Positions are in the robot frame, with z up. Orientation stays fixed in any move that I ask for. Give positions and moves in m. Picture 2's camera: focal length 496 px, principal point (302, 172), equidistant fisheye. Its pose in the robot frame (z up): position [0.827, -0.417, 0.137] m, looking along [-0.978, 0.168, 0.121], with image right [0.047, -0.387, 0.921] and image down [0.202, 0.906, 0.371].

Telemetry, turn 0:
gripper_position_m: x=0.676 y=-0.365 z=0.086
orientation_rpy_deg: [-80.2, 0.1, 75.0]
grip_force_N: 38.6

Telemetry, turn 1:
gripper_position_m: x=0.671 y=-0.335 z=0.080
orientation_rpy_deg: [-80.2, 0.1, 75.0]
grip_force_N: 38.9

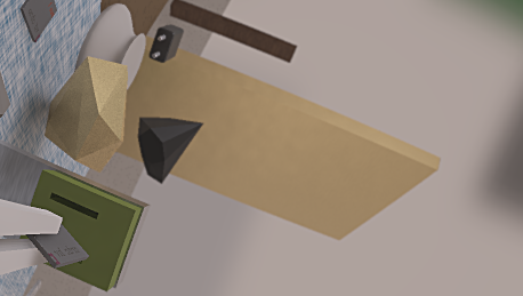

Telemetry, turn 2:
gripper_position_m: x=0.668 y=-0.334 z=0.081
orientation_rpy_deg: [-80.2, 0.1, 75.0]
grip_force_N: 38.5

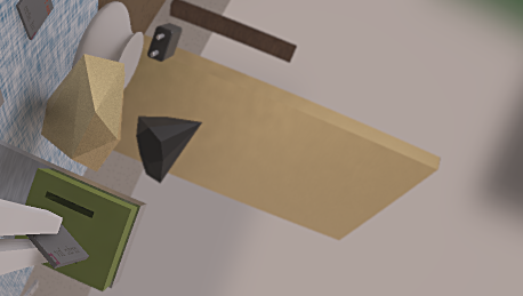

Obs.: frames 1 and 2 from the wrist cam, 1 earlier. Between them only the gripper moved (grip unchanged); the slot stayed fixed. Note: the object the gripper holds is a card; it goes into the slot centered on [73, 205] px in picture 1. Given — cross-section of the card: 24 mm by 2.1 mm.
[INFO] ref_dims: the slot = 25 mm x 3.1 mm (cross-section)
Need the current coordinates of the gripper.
x=0.668 y=-0.334 z=0.081
